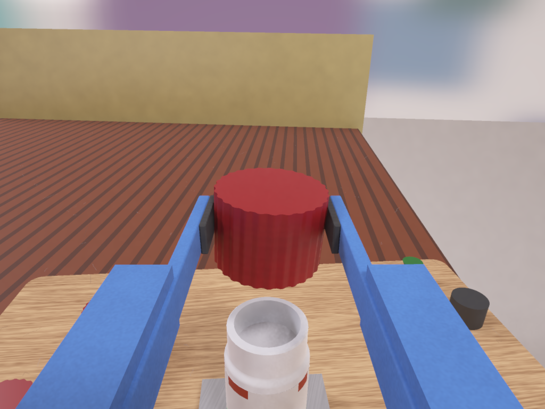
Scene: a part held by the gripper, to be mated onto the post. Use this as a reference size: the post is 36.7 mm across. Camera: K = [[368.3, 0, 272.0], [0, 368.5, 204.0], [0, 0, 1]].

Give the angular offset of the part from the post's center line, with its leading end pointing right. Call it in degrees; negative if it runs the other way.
-3

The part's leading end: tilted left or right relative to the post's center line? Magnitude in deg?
left, 3 degrees

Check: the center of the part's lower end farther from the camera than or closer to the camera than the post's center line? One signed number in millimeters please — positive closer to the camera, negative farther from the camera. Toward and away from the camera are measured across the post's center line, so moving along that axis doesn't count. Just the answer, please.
-0.9

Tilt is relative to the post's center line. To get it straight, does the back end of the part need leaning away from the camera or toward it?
Away from the camera
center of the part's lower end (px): [267, 255]
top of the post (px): [267, 322]
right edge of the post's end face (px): [306, 322]
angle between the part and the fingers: 88 degrees
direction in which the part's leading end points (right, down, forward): [-0.06, 0.89, 0.44]
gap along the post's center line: 34.4 mm
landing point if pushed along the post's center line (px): [266, 320]
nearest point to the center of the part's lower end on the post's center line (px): [268, 256]
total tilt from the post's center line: 3 degrees
